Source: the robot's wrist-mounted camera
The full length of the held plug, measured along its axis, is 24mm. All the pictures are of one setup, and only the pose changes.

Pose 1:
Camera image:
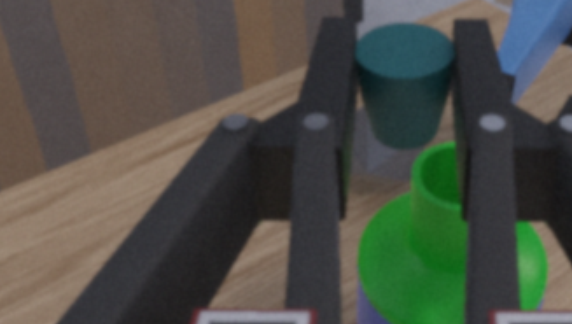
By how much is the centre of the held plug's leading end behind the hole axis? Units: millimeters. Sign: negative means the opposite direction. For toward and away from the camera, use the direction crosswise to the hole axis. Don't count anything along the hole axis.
-5.7

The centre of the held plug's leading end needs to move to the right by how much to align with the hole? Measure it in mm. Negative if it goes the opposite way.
15.8

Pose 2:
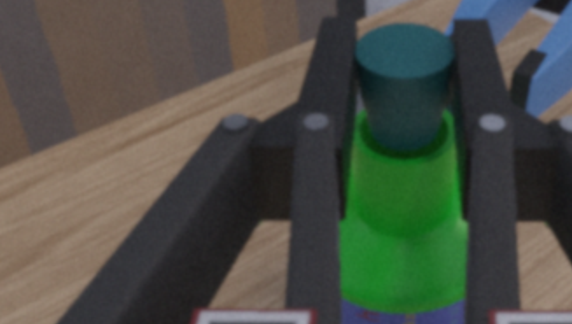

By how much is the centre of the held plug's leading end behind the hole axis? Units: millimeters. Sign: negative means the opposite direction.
0.0

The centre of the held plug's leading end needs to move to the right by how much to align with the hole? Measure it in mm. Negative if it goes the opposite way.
0.0

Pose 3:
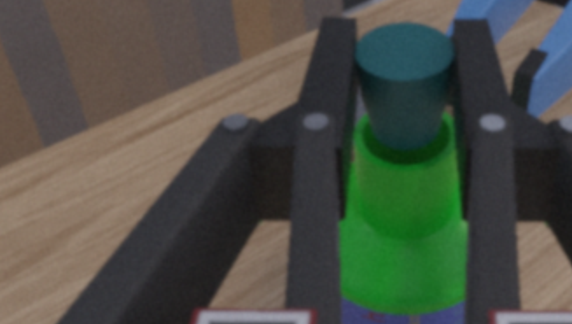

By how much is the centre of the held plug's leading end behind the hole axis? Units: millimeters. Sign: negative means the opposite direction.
0.0

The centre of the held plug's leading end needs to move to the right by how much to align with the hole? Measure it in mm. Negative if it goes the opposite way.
0.1
